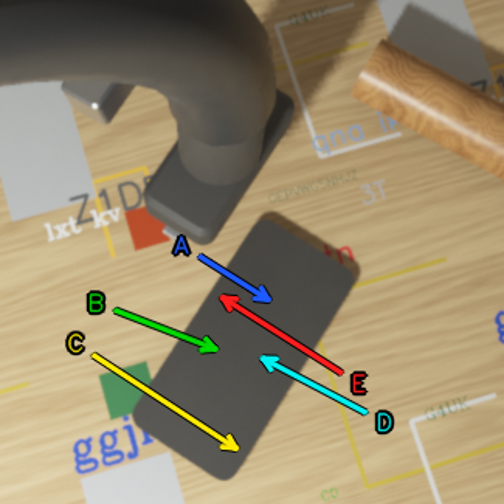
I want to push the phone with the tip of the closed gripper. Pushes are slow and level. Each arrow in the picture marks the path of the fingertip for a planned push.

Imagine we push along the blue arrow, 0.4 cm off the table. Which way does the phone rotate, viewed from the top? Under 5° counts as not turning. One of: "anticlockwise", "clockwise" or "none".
clockwise

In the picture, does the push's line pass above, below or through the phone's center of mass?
Above it

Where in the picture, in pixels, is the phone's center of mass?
[244, 347]

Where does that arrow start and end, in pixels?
From [200, 256] to [268, 299]
